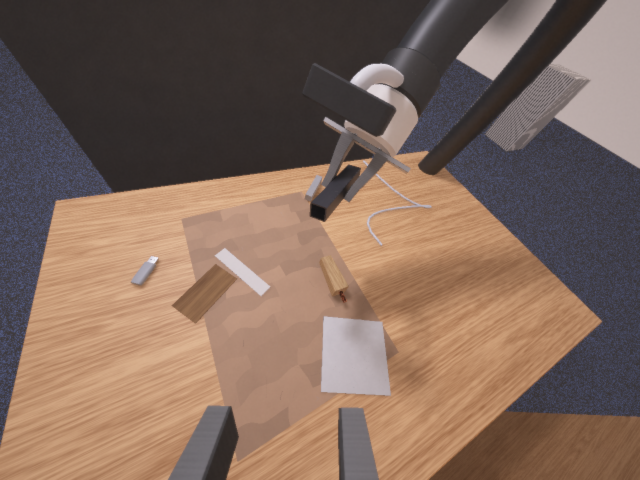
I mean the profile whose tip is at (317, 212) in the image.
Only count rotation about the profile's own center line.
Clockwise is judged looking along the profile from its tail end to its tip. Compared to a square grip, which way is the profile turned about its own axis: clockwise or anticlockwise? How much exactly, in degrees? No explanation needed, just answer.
17° clockwise

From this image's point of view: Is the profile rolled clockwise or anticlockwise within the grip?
anticlockwise

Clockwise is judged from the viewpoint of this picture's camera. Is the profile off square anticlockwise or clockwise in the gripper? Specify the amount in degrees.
17° anticlockwise

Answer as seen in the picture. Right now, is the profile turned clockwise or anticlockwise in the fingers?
anticlockwise

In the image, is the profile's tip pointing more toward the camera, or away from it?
toward
